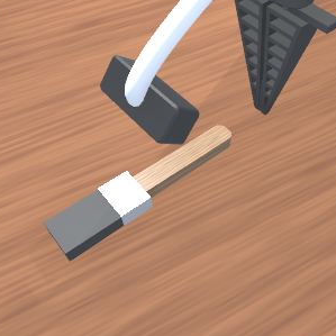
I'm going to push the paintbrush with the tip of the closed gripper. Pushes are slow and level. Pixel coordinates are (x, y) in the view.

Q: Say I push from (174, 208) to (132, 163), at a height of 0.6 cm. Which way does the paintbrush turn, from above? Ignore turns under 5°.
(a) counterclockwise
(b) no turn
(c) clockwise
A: a
